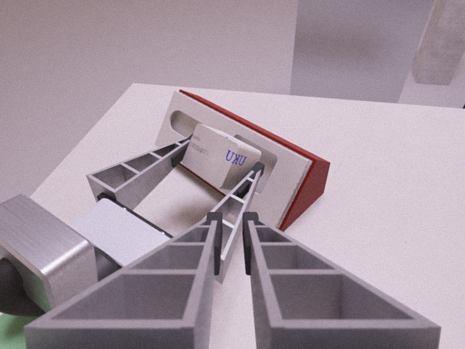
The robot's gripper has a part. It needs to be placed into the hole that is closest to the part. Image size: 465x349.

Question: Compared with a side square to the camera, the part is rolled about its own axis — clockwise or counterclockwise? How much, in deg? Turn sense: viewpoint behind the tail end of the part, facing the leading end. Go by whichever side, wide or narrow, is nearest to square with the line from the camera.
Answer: Clockwise, 12°

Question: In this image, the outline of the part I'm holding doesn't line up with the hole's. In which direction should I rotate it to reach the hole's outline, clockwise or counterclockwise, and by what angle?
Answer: Clockwise, 2°.

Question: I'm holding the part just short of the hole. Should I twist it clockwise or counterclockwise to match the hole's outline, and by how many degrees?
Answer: Clockwise, 2 degrees.

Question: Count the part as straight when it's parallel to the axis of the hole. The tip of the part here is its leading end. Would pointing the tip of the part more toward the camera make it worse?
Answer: Yes

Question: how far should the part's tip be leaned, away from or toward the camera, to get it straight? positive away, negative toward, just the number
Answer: +3°

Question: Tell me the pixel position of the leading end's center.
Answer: (232, 160)

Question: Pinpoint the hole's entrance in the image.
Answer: (247, 163)

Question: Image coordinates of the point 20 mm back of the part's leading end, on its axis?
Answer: (217, 156)

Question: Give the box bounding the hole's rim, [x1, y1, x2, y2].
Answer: [219, 132, 279, 196]

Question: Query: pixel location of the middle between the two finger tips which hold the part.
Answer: (228, 152)

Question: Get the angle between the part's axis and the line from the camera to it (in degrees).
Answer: 39°

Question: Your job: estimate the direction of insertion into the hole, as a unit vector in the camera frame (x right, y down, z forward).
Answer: [0.58, 0.03, 0.81]

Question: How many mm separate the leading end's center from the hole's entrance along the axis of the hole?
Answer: 25.9 mm

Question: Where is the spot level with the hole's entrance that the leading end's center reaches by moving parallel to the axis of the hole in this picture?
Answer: (247, 162)

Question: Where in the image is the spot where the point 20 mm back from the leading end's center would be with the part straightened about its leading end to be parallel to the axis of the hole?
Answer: (218, 159)

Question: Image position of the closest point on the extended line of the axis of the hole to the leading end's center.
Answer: (231, 161)

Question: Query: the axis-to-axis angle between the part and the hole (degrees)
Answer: 6°
